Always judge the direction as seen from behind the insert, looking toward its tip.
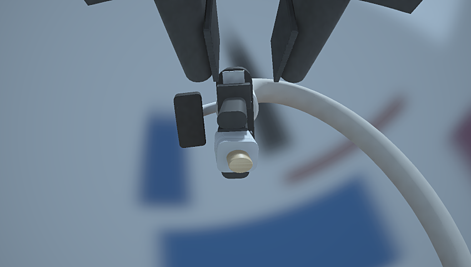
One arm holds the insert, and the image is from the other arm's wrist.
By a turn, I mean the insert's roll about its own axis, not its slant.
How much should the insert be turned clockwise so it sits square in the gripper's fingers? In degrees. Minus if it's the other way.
+6.3
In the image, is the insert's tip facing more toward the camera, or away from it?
Toward
